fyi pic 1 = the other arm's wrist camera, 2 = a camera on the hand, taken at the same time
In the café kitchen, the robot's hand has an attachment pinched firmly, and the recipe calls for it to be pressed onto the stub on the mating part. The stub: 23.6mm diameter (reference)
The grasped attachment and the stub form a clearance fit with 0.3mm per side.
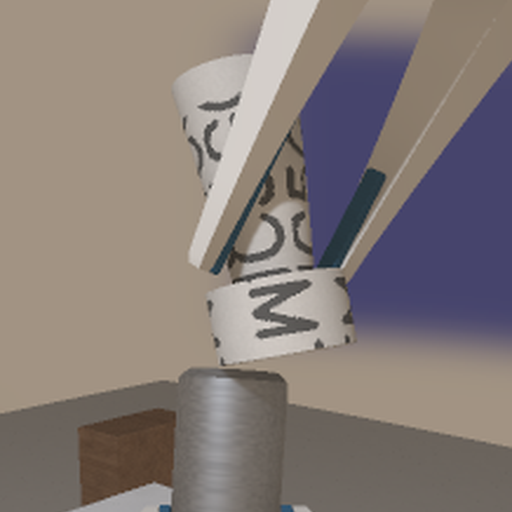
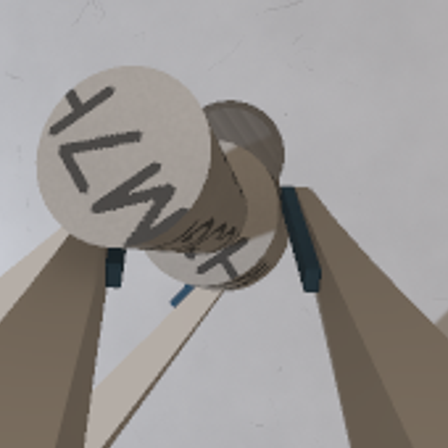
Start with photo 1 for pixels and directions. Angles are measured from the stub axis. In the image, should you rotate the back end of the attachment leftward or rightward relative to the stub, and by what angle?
Rightward, 14°
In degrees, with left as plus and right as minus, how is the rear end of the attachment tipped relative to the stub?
+14°
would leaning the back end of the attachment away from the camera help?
yes
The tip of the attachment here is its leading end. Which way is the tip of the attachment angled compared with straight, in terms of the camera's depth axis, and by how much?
Away from the camera, 5°
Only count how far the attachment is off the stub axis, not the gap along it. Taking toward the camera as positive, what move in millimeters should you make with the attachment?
-11 mm
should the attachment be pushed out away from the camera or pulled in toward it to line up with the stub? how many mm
pushed out away from the camera, 11 mm
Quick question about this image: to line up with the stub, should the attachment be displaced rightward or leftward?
It should be displaced leftward.
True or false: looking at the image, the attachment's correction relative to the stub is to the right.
False
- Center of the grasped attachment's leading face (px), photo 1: (287, 354)
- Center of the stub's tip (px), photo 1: (233, 371)
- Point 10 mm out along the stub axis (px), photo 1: (236, 325)
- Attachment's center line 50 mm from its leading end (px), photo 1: (241, 116)
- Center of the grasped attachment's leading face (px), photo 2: (224, 224)
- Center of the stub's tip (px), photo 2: (229, 153)
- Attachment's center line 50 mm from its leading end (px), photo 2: (141, 168)
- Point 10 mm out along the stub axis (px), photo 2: (228, 146)
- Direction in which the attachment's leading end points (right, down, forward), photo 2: [0.27, 0.33, 0.90]
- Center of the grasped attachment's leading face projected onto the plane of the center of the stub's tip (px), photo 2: (224, 225)
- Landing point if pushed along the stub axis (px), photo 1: (287, 371)
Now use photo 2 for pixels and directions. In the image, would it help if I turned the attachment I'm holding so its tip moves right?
No
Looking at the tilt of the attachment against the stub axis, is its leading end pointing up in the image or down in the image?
Down
